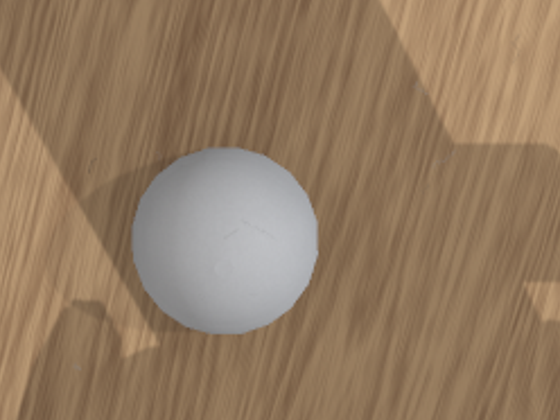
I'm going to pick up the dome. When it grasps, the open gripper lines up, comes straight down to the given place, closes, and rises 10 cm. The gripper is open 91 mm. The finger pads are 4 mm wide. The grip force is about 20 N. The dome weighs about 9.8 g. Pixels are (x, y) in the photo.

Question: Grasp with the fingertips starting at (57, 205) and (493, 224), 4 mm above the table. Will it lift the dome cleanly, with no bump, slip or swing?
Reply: Yes.
